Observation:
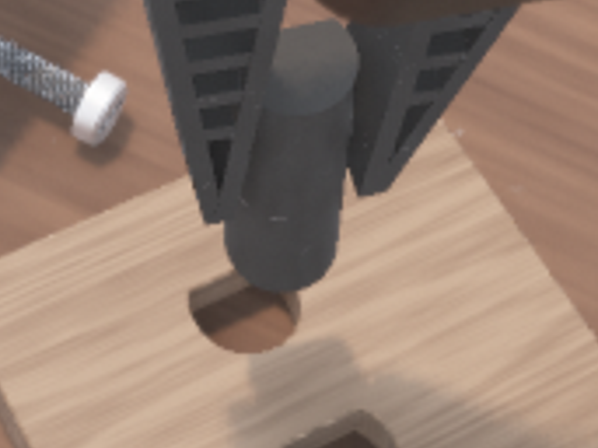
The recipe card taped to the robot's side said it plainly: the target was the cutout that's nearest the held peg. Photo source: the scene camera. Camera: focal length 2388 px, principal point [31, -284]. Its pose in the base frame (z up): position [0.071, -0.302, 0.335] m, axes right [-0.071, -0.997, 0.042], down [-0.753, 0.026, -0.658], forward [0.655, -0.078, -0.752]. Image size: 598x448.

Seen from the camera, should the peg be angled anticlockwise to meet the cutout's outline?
Yes
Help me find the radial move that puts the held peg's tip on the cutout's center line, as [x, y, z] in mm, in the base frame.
[4.1, 1.7, 0.0]
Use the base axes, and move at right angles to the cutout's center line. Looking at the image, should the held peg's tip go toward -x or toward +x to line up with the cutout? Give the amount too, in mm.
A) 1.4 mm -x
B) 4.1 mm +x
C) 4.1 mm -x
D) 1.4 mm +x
B
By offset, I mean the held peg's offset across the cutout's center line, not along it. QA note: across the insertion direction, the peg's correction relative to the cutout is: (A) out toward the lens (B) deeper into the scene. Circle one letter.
B
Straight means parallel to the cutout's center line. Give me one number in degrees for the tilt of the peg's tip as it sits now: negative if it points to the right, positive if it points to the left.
-4°
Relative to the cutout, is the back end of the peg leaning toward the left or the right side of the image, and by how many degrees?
Toward the left side, 4 degrees
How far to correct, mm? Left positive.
3.0 mm
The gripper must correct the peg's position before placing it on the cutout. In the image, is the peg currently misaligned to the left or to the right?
To the right
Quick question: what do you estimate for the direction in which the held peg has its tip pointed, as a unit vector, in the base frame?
[0.03, -0.09, -1.00]
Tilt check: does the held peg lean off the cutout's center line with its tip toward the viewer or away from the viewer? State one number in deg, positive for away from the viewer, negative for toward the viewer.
4
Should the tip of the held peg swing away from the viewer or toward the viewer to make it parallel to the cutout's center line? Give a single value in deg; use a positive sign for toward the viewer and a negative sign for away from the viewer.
4
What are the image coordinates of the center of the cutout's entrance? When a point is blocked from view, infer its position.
[245, 301]
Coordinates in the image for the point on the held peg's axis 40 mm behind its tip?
[291, 95]
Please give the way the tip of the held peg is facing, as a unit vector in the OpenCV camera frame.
[0.05, 0.63, 0.78]
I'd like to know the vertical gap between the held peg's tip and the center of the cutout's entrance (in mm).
25.7 mm
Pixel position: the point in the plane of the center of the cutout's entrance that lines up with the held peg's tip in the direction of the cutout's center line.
[259, 325]
